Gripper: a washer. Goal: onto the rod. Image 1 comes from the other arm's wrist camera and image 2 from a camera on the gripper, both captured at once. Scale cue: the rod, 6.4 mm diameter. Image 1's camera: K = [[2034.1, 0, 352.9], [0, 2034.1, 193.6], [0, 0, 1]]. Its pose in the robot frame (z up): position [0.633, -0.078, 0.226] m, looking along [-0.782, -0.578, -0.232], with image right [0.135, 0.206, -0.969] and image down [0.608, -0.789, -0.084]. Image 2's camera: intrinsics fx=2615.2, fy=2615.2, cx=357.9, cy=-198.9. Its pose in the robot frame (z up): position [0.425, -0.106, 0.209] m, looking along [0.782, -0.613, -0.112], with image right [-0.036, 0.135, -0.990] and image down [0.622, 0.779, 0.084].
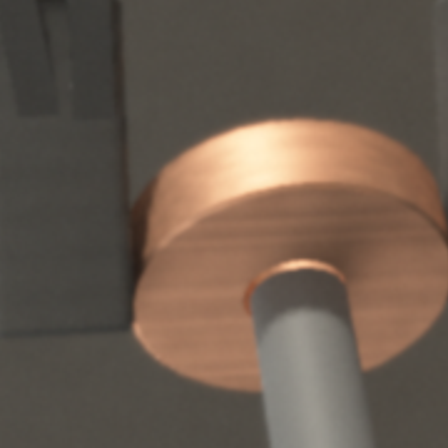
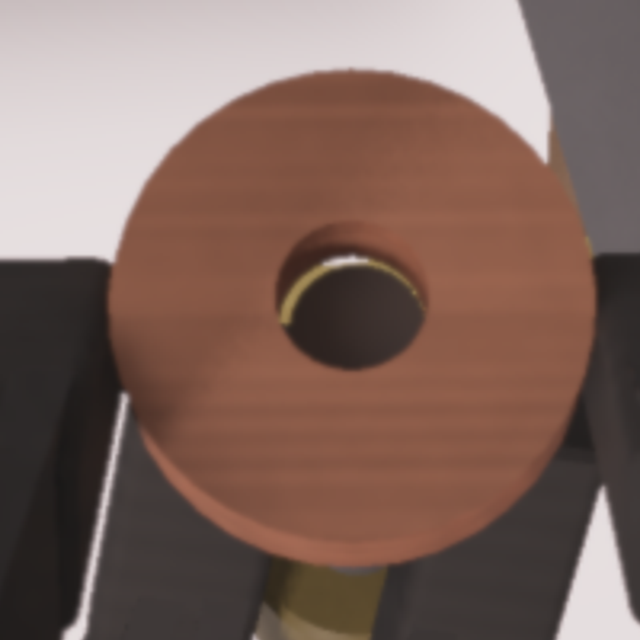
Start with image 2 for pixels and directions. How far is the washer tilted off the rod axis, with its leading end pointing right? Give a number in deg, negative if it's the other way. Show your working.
Leading end at [352, 329]
10 mm back along its center line: [351, 262]
If it were straight, that would be at [352, 262]
The difference has a component of 1.3 px left
At about 23.69 px/mm, that's 1.3 / 23.69 = 0.1 mm
Its rear end leans asin(0.1 / 10) = 1° that way, so its leading end points right
Answer: 1

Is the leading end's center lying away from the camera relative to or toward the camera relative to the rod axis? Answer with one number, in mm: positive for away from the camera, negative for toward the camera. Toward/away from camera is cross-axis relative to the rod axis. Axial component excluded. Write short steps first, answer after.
Image 2: leading end at [352, 329], rod at [357, 331]
Image 1: leading end at [294, 295], rod at [298, 297]
Let g be the gap along the axis, d the offset away from image 2's camera, and s the offset to the right in image 2
s ≈ -0.2 mm
In image 2 it looks 0.1 mm out along the axis: 0.28 g + 0.96 d = 0.1
In image 1 it looks 0.2 mm out along the axis: 0.79 g - 0.6 d - 0.12 s = 0.2
Solving: g = 0.2 mm, d = 0.0 mm
Answer: 0.0
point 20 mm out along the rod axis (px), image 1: [260, 77]
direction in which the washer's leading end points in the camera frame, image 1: [0.16, 0.75, -0.65]
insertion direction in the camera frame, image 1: [0.15, 0.75, -0.65]
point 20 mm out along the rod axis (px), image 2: [357, 186]
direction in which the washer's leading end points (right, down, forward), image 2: [0.01, 0.46, 0.89]
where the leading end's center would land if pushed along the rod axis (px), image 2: [352, 331]
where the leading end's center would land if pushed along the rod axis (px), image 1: [295, 297]
